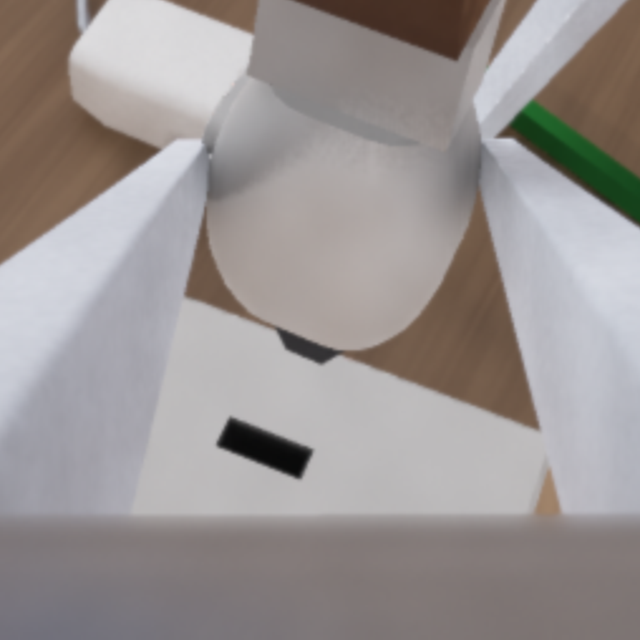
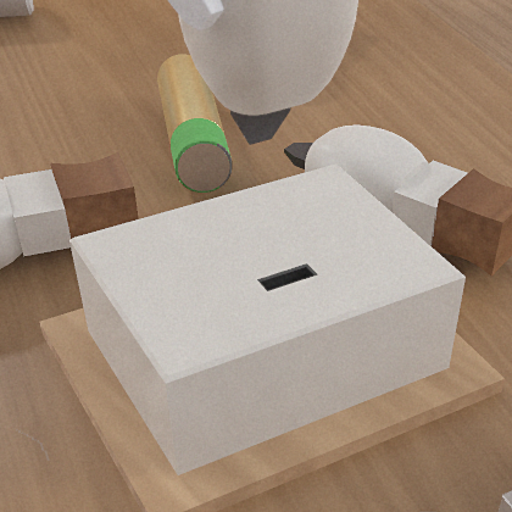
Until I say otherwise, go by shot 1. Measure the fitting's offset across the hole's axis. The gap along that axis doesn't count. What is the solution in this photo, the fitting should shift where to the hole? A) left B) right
A
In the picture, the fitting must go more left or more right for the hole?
More left
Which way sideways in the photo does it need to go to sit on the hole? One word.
left
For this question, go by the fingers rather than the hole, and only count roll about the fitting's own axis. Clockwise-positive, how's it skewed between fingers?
+22°
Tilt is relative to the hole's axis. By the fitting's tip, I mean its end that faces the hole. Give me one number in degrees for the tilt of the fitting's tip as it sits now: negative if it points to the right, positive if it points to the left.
+6°
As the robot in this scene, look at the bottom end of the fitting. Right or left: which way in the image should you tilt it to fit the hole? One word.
right
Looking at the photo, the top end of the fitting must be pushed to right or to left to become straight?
left
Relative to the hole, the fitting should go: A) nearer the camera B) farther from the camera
B
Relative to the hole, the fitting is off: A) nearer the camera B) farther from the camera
A
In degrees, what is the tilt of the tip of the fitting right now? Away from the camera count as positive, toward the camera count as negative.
-10°
